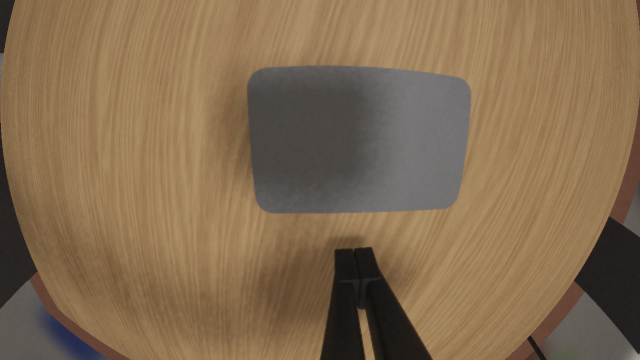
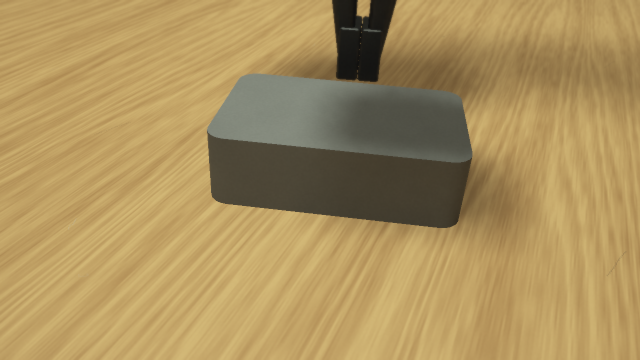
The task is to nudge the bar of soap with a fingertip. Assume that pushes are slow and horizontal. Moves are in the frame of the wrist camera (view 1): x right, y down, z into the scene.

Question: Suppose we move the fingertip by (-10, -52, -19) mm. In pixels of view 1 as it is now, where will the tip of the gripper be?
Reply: (335, 145)

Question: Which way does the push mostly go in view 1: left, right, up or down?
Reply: up

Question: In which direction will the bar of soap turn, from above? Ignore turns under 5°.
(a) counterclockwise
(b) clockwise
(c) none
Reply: b

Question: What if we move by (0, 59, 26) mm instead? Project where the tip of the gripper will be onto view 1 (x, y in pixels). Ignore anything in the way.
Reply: (343, 332)

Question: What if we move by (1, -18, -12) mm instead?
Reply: (360, 231)

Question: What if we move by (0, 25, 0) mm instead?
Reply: (350, 308)

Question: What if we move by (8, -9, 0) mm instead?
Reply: (371, 243)
